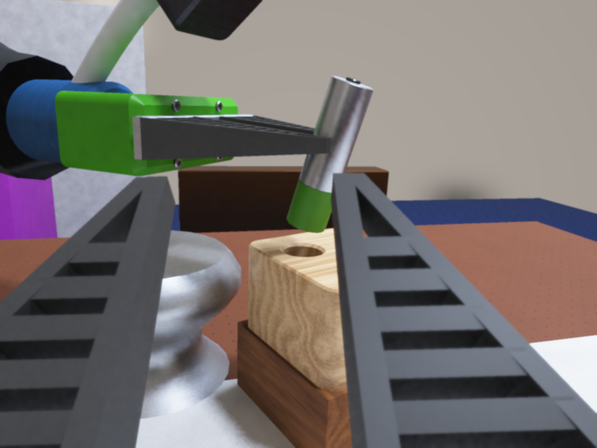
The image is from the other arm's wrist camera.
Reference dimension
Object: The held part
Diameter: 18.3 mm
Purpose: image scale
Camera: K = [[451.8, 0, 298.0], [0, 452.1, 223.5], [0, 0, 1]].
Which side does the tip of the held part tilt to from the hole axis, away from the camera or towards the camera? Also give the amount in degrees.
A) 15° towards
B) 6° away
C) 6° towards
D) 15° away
B
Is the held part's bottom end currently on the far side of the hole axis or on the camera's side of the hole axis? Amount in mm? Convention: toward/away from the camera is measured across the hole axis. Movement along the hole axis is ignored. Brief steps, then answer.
Tip at (305, 224), hole at (302, 249)
Gap along the axis ≈ 12.6 mm
Pushed straight in, it lands at (304, 250)
Its miss has a component of 0.7 px towards the camera
Scale that way ≈ 0.68 px/mm
Offset = 0.7 / 0.68 = 1.0 mm
Answer: Camera's side, 1.0 mm
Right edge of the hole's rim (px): (322, 250)
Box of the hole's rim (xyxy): [282, 243, 322, 256]
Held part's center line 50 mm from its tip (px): (340, 118)
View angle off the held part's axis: 69°
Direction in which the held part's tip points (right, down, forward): [-0.29, 0.89, 0.36]
